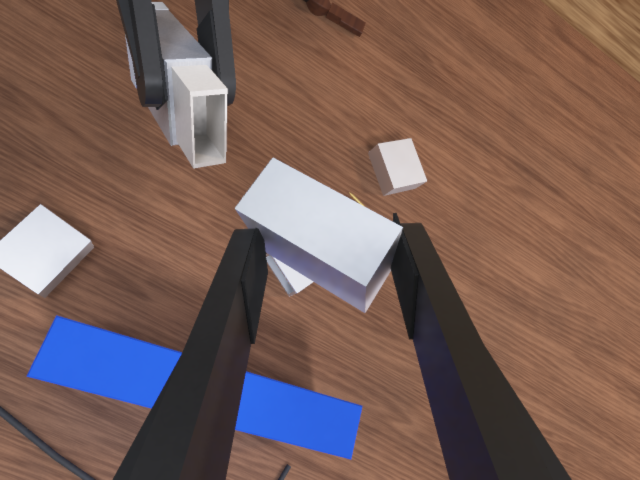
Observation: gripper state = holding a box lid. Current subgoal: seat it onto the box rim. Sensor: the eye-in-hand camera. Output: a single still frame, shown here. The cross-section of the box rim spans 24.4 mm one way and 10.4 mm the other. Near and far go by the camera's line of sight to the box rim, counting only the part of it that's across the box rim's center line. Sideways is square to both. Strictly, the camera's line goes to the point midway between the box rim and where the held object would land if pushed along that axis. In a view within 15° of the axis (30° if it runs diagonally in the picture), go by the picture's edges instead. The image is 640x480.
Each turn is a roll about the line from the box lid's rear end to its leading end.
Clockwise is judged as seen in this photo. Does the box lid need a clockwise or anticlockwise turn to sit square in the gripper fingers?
Clockwise
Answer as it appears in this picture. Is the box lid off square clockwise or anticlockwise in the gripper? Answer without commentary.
Anticlockwise
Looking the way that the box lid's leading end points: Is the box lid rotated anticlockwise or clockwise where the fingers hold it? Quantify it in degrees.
Anticlockwise, 6°
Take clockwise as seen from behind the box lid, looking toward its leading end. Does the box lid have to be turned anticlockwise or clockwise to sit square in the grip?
Clockwise
